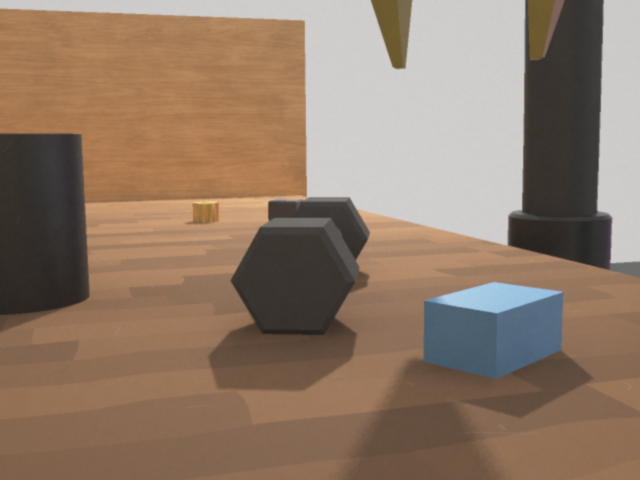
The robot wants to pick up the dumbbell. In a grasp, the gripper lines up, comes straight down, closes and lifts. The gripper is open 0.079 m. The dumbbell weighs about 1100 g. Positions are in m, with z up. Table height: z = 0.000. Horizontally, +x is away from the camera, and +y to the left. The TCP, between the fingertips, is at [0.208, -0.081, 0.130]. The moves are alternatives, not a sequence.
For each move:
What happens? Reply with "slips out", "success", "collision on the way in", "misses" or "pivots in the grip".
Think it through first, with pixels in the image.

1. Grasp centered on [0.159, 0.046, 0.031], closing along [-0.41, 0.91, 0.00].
Open fingertips: [176, 246] and [313, 237]
Their height above the table: 0.031 m
Way in: a finger hits the dumbbell at [316, 228].
Answer: collision on the way in

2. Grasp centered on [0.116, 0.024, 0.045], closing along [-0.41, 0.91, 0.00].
Open fingertips: [205, 227] and [356, 219]
Their height above the table: 0.045 m
Way in: clear.
The fingers overlap it by 0.003 m from their tips.
They meet a corner or a slope.
That's too steep for friction to hold.
Answer: slips out
